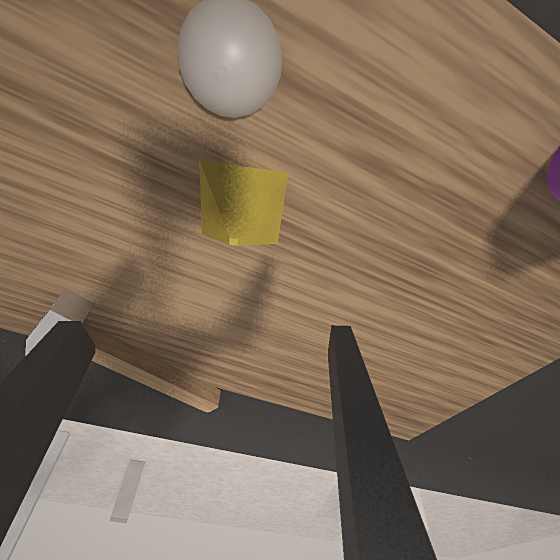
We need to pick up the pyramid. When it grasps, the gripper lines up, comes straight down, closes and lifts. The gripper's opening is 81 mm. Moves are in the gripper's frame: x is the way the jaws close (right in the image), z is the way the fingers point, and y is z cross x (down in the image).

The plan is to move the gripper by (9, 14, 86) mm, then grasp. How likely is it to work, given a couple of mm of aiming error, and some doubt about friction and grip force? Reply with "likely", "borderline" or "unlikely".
borderline

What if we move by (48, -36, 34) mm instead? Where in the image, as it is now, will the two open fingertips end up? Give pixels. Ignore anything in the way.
(233, 187) and (479, 188)

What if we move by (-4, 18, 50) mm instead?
(140, 276) and (309, 278)

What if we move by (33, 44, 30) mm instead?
(218, 344) and (386, 347)

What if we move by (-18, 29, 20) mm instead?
(95, 338) and (279, 341)
